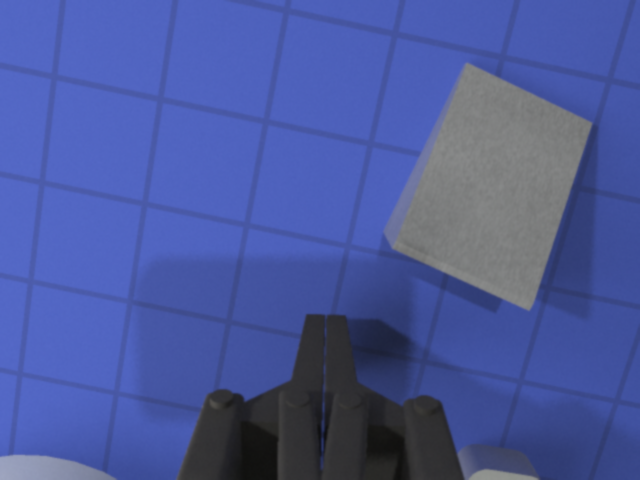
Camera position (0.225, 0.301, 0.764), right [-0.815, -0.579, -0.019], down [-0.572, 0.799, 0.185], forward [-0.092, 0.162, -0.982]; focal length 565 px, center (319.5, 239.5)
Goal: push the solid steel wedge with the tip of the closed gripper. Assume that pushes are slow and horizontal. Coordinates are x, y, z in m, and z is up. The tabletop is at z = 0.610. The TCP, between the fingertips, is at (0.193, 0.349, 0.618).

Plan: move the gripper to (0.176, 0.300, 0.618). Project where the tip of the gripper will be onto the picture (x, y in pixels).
(487, 241)

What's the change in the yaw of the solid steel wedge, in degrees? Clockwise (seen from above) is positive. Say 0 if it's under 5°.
-17

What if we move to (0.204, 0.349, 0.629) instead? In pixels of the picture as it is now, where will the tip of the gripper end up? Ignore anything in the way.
(287, 342)

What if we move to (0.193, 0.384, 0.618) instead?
(253, 446)

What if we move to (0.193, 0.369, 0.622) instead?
(281, 413)
